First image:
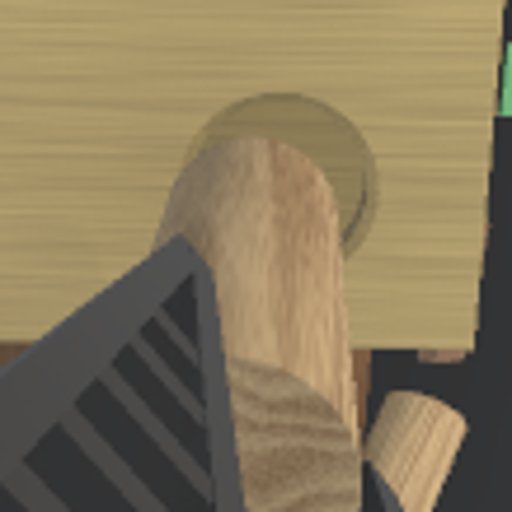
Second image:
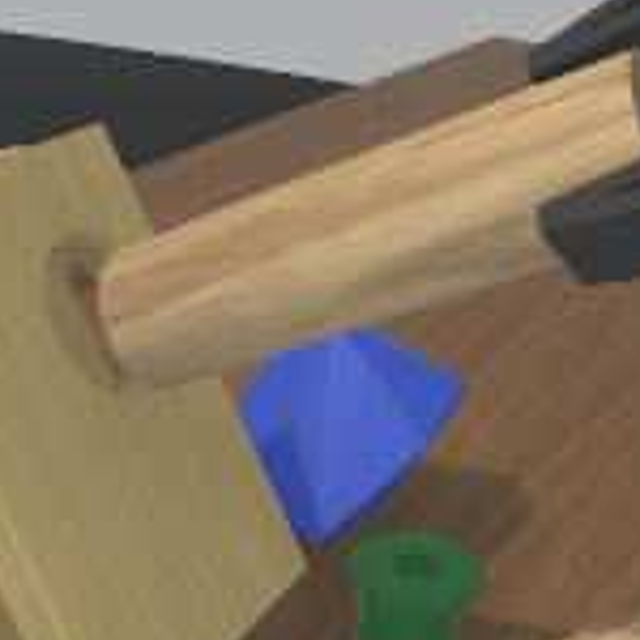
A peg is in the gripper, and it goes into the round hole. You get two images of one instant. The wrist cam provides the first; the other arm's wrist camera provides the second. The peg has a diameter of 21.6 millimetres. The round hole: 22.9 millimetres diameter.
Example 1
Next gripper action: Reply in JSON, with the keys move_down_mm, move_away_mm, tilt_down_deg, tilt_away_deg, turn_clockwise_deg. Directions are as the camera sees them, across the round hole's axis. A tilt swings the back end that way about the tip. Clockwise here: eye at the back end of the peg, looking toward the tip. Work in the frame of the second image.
{"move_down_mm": -3.2, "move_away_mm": -2.8, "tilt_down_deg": -2, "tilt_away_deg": 2, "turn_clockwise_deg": 0}
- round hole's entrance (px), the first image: (278, 192)
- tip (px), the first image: (251, 221)
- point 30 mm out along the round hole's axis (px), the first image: (284, 263)
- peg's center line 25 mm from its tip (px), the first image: (245, 277)
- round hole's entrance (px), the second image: (105, 312)
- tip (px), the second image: (148, 318)
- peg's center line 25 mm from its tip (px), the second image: (286, 268)
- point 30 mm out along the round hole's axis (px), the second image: (269, 242)
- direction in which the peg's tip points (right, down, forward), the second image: [-0.74, 0.24, 0.63]
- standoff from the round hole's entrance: 5 mm
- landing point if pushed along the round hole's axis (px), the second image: (124, 328)
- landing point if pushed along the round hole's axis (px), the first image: (251, 211)
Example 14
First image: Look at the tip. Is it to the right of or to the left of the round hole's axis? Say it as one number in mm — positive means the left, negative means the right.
4
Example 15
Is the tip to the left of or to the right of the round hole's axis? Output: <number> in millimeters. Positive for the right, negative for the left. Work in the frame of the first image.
-4
